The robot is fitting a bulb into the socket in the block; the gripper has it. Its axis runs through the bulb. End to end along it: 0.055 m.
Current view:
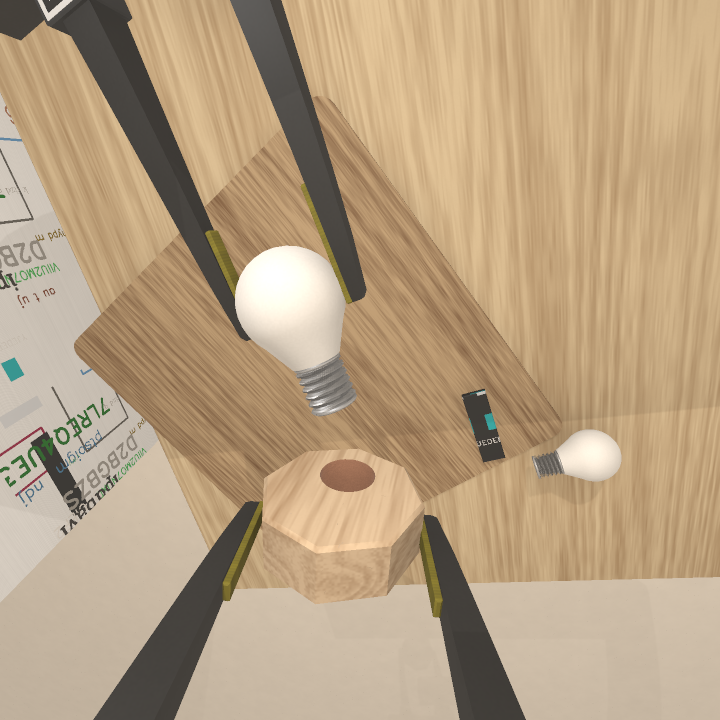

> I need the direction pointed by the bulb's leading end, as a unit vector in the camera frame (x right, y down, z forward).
[0.36, 0.91, 0.21]
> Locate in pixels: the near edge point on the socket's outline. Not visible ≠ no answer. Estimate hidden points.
[347, 492]
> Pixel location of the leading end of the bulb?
[335, 405]
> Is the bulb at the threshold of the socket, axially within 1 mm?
No
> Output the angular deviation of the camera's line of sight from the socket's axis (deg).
55°
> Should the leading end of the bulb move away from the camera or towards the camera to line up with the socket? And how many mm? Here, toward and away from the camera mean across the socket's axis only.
Towards, 12.6 mm
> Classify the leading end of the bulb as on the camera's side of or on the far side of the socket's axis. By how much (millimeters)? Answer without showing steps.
Far side, 12.6 mm
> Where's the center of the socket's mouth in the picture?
[347, 474]
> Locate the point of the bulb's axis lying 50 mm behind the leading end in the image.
[276, 266]
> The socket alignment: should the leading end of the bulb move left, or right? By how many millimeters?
Right, 5.2 mm
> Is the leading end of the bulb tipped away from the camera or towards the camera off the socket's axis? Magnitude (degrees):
Towards, 7°
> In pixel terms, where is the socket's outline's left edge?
[320, 473]
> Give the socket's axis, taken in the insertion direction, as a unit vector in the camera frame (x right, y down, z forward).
[-0.05, 0.94, 0.33]
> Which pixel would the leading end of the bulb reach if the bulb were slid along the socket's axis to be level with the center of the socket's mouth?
[333, 453]
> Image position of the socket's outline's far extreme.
[347, 459]
